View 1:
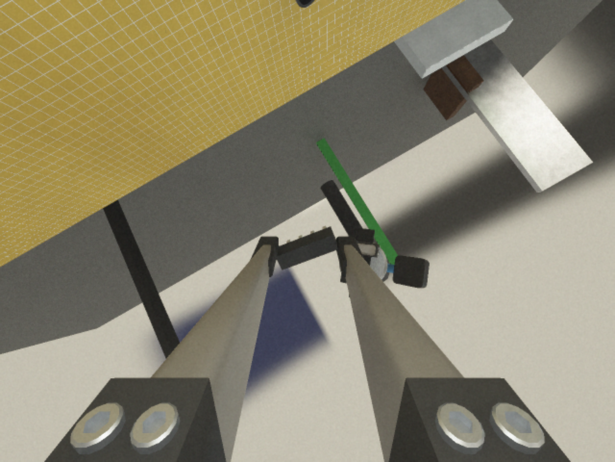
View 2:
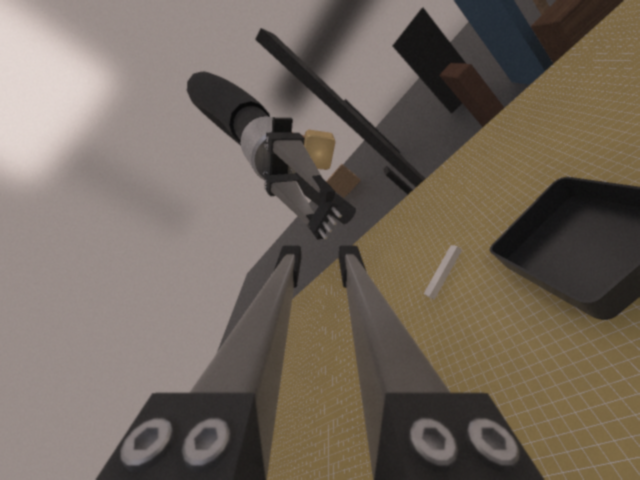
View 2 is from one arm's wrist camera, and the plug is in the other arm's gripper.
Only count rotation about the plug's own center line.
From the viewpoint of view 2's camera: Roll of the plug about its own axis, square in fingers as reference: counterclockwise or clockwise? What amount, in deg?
clockwise, 23°
